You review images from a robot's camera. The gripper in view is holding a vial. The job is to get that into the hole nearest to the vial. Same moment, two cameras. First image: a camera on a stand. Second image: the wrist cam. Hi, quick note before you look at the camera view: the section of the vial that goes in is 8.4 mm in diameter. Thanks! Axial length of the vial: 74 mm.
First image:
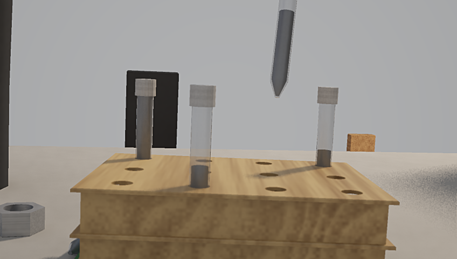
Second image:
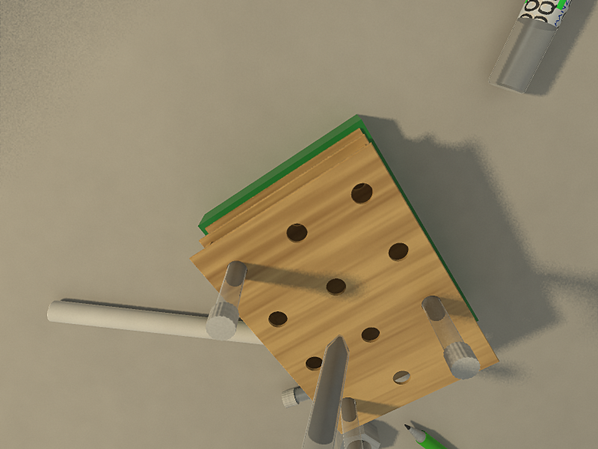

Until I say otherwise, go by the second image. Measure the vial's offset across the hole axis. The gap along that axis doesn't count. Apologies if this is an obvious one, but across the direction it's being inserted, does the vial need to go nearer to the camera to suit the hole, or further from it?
further
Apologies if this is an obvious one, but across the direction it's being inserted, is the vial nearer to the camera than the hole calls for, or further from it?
nearer
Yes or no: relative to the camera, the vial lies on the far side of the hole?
No
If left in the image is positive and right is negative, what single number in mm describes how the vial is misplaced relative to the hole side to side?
+1.4 mm
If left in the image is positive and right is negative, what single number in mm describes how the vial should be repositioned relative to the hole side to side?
-1.4 mm
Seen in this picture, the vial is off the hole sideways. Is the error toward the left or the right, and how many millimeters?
Toward the left, 1.4 mm
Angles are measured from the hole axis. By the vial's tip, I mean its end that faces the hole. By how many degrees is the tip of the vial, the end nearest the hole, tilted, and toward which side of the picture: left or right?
13° to the right
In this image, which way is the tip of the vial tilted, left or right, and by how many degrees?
Right, 13 degrees
